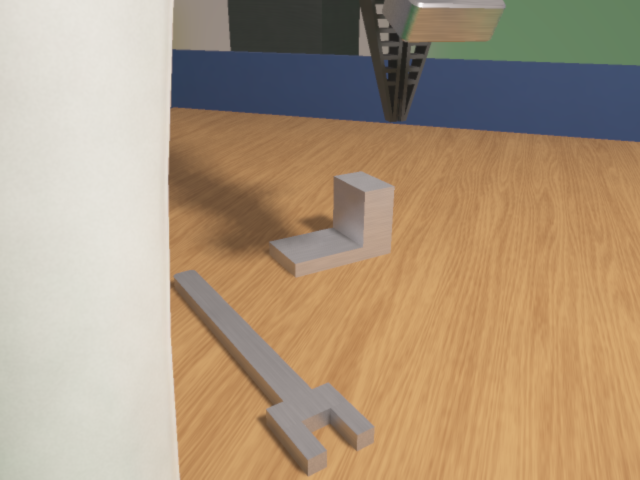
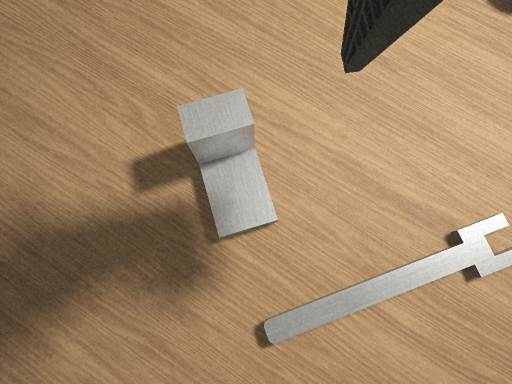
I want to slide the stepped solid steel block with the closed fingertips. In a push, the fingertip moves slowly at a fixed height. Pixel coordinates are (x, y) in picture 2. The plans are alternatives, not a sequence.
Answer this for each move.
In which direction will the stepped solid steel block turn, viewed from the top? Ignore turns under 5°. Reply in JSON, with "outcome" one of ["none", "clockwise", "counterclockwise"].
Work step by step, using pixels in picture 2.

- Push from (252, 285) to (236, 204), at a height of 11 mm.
Center of mass: (225, 151)
The line of the push goes through the center of mass.
That leaves almost no lever to turn it.
Answer: {"outcome": "none"}

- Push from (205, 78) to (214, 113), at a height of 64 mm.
Center of mass: (225, 151)
The line of the push goes through the center of mass.
That leaves almost no lever to turn it.
Answer: {"outcome": "none"}

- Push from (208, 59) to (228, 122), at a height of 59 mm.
Center of mass: (225, 151)
Looking along the push, its line passes 8 mm left of the center of mass.
Pushing on the left turns it clockwise.
Answer: {"outcome": "clockwise"}

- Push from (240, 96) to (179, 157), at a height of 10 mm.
Center of mass: (225, 151)
Looking along the push, its line passes 34 mm right of the center of mass.
Pushing on the right turns it counterclockwise.
Answer: {"outcome": "counterclockwise"}

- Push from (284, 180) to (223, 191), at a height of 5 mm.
Center of mass: (225, 151)
Looking along the push, its line passes 32 mm left of the center of mass.
Pushing on the left turns it clockwise.
Answer: {"outcome": "clockwise"}
